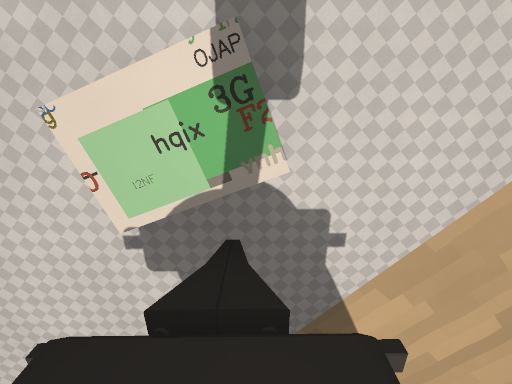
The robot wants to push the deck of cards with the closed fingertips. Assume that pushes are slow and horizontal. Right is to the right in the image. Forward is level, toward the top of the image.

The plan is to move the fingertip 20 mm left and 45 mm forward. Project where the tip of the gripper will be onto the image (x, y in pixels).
(191, 176)

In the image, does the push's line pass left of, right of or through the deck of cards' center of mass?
Through it

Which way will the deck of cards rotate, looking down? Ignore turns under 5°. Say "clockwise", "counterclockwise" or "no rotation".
no rotation

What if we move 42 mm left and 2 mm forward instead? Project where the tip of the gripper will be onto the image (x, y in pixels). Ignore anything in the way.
(160, 248)

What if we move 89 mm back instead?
(237, 356)
